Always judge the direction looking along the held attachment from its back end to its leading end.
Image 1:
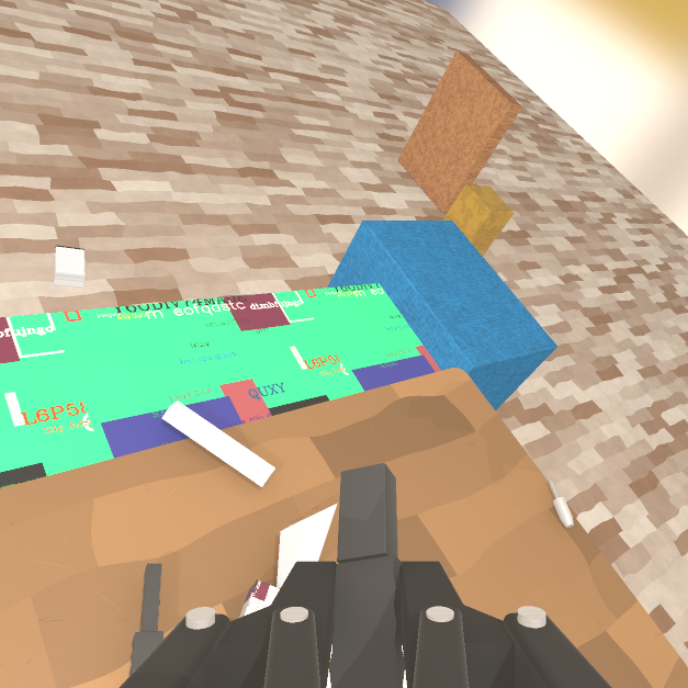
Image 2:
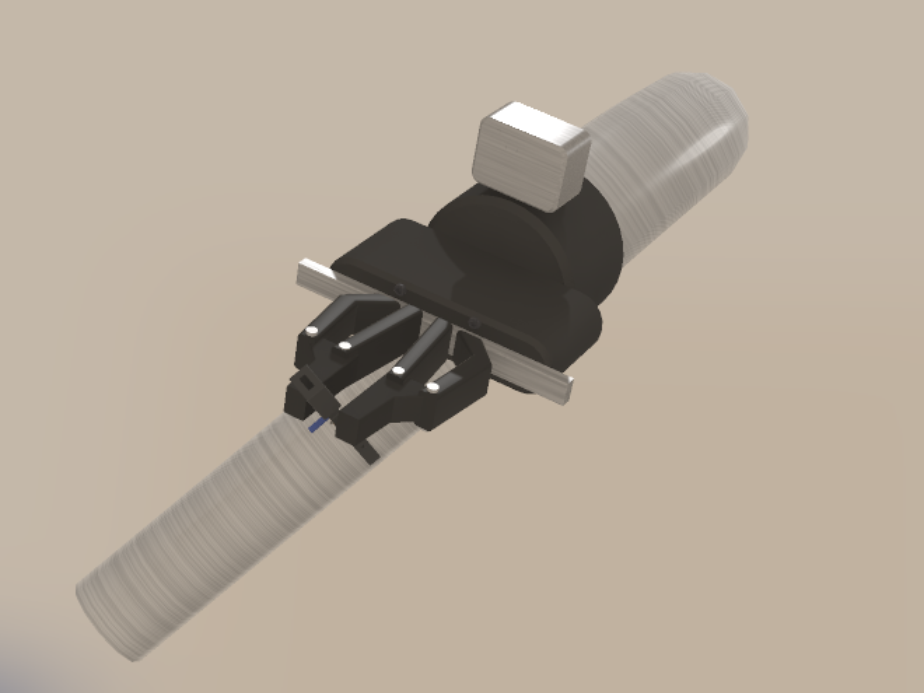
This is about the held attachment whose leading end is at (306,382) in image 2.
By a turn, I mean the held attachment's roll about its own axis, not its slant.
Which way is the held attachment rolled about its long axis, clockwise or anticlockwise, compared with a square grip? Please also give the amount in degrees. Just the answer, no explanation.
22 deg anticlockwise
